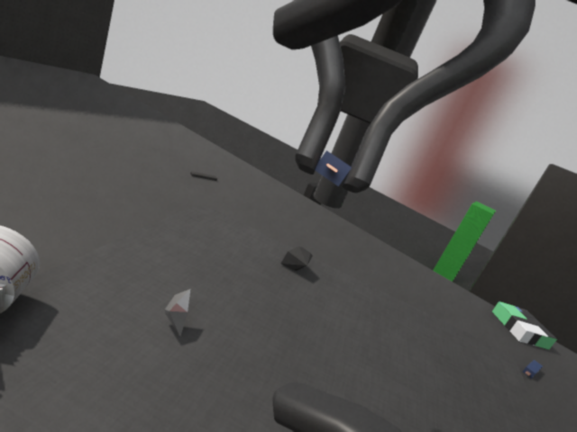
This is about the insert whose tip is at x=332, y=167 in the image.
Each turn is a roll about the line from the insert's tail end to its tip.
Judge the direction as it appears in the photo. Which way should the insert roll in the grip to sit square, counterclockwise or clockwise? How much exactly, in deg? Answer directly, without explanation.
11 degrees counterclockwise
